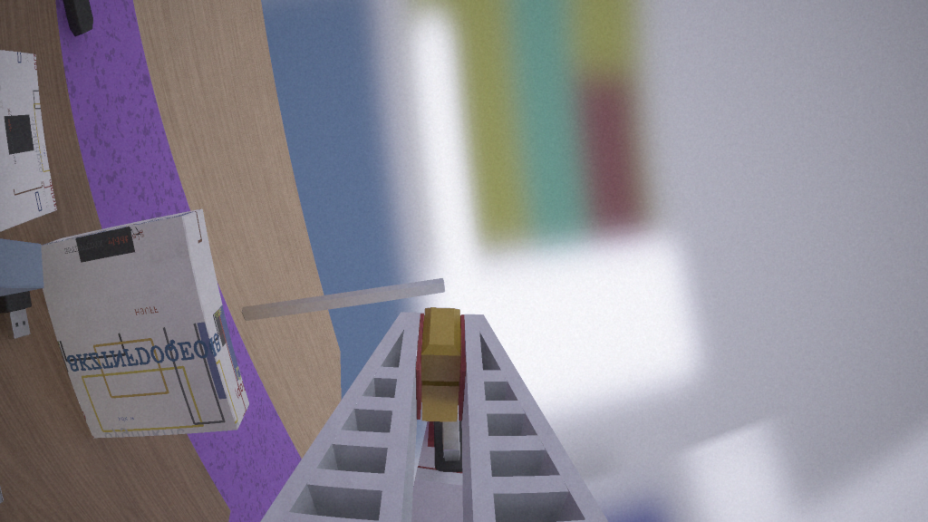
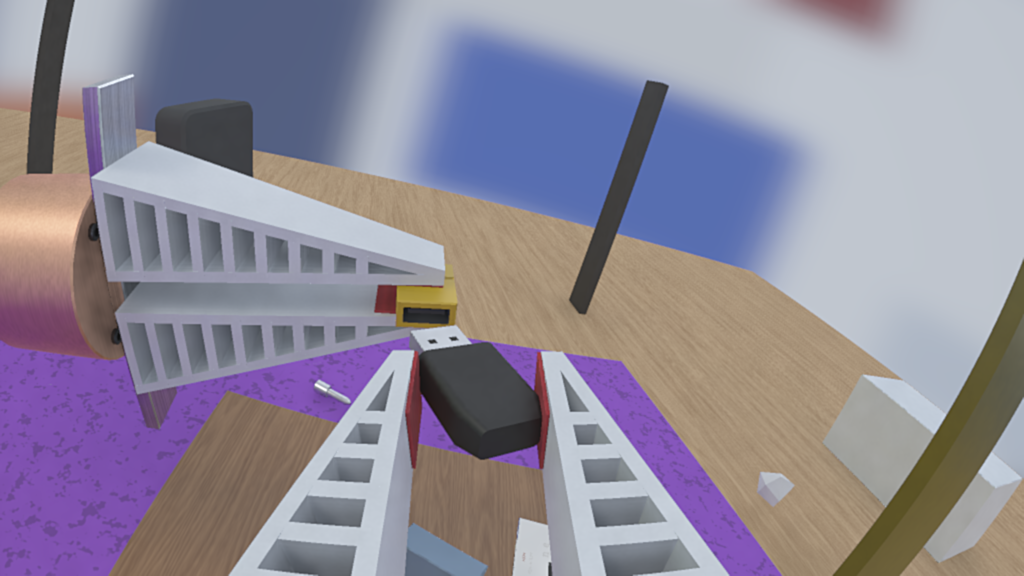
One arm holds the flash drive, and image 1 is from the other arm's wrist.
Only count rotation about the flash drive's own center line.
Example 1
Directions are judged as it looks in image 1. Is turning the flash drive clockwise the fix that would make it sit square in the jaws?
Yes
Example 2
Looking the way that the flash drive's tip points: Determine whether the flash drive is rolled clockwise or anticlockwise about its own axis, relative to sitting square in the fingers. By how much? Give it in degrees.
Clockwise, 9°
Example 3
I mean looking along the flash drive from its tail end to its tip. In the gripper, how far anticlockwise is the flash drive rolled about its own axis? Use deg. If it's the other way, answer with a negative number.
-9
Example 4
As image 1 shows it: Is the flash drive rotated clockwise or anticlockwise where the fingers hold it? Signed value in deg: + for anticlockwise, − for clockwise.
9
